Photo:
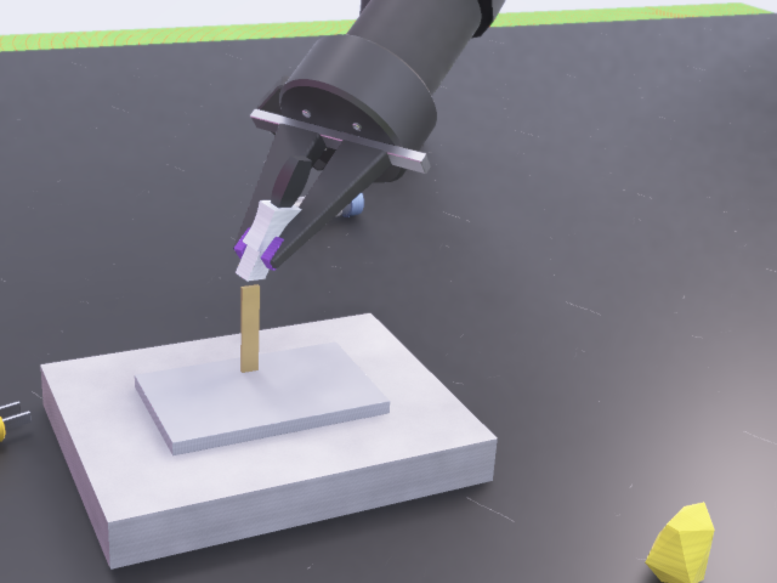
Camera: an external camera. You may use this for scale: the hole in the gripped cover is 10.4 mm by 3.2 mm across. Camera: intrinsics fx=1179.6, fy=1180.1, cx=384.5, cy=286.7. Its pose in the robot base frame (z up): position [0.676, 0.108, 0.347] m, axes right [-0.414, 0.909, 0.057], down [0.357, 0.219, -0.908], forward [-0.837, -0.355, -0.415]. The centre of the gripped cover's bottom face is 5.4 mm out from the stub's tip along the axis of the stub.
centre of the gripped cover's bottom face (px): [250, 276]
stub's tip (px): [250, 286]
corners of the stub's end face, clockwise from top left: [241, 286], [258, 284], [259, 286], [242, 288]
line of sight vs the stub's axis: 65 degrees
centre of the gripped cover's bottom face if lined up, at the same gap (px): [250, 277]
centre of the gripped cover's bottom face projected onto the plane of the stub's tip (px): [250, 285]

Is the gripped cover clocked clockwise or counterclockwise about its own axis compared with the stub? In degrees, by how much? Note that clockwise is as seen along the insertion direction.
31 degrees counterclockwise

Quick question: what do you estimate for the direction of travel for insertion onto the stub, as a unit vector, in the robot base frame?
[0.00, 0.00, -1.00]

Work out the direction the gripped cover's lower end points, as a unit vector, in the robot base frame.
[0.22, -0.29, -0.93]

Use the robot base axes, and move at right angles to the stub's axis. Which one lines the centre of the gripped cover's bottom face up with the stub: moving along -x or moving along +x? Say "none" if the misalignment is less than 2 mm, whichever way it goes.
none

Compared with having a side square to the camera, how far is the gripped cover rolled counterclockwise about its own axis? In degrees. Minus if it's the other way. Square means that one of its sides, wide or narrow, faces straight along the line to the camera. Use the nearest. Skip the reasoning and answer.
-31

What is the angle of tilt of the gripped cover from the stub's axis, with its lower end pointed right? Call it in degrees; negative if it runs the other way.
-21

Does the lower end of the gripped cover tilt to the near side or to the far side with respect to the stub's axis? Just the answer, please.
near side
